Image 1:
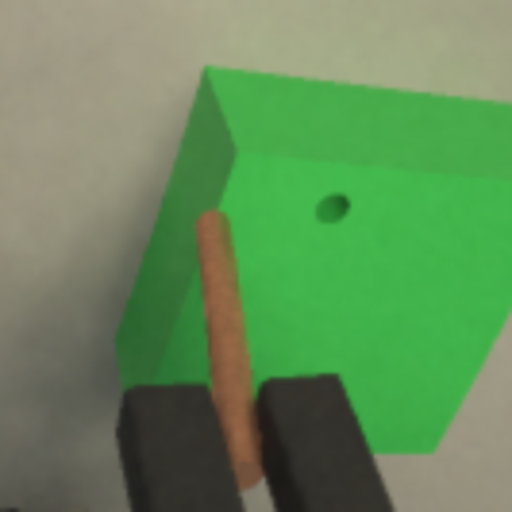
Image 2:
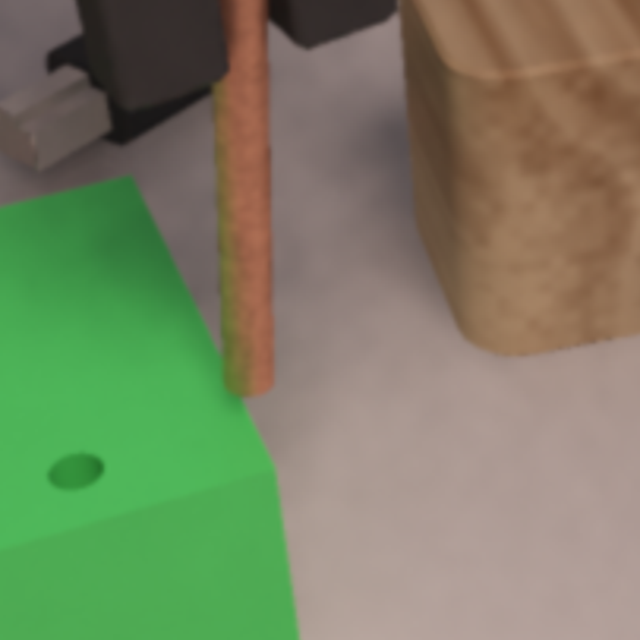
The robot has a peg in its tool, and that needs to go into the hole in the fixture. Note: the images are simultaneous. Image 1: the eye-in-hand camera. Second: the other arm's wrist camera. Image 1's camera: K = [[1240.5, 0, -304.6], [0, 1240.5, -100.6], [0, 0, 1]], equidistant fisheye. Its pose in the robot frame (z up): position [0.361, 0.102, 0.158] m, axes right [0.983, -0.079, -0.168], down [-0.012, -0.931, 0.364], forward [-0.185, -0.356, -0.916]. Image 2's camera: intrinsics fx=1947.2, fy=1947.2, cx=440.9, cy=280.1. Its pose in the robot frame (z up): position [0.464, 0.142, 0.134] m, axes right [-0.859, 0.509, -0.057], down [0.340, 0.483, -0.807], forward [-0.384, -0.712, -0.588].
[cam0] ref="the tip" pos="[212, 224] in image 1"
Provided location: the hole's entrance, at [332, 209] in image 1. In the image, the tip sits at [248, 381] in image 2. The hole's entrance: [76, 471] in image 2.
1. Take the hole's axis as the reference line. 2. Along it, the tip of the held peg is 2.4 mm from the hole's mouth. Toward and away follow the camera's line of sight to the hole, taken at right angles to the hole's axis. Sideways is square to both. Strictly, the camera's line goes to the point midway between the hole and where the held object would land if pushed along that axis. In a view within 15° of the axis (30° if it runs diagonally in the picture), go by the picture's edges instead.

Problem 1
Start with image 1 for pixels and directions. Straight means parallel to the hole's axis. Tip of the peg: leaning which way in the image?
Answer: Right
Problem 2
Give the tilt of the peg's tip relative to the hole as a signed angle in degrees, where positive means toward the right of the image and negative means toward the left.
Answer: +5.2°
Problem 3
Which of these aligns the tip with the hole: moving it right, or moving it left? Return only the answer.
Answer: Right
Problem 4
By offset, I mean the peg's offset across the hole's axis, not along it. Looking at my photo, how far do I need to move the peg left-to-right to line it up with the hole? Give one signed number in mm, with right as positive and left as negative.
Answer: +18.5 mm
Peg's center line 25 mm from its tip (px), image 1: [226, 331]
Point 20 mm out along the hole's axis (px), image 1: [366, 288]
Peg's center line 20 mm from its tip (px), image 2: [244, 221]
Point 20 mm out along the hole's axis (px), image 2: [41, 317]
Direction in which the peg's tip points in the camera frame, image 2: [-0.03, 0.84, 0.55]
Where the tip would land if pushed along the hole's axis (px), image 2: [251, 398]
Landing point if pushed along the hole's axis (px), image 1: [209, 215]
